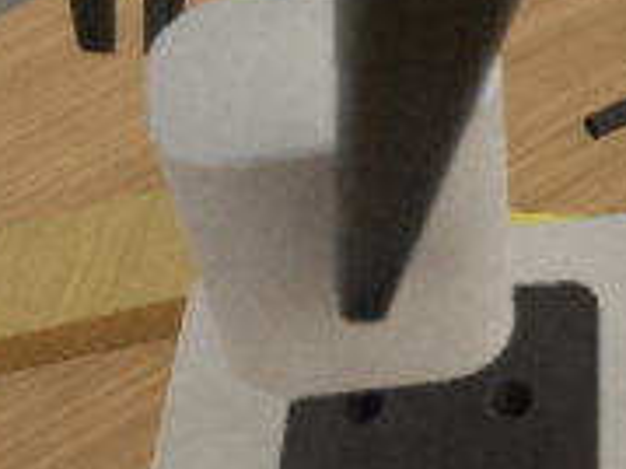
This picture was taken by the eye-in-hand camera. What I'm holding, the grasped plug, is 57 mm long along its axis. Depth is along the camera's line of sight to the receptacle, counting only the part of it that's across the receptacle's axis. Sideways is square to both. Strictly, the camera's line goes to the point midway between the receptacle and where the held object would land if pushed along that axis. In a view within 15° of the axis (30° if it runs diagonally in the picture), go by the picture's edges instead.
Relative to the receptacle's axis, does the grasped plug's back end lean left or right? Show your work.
Tip at (377,380)
50 mm back along its center line: (324,109)
If it were straight, that would be at (202,139)
The difference has a component of 116.7 px right
At about 10.12 px/mm, that's 116.7 / 10.12 = 11.5 mm
Its back end leans asin(11.5 / 50) = 13° that way, so its tip points left
Answer: Right
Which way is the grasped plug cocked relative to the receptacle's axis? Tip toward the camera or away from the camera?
Away
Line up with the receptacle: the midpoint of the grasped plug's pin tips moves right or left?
Right
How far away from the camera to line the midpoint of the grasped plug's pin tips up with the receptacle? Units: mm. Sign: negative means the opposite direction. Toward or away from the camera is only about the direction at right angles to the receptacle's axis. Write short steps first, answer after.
Tip at (377,380), receptacle at (434,400)
Gap along the axis ≈ 5.7 mm
Pushed straight in, it lands at (392,401)
Its miss has a component of 22.1 px away from the camera
Scale that way ≈ 6.87 px/mm
Offset = 22.1 / 6.87 = 3.2 mm
Answer: -3.2
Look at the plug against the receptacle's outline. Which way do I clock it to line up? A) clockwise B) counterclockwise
A
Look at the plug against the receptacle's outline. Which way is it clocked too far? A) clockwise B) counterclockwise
B
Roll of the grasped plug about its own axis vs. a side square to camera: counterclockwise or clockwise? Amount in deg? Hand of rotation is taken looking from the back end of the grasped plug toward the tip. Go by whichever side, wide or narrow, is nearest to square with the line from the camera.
Clockwise, 3°
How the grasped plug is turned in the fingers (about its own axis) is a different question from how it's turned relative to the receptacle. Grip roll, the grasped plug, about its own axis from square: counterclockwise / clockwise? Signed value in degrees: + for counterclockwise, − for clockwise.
0
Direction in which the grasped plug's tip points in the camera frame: [0.23, 0.67, 0.70]
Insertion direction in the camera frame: [0.47, 0.61, 0.64]
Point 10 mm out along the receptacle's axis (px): (407,361)
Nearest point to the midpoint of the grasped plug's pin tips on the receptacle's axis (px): (419,378)
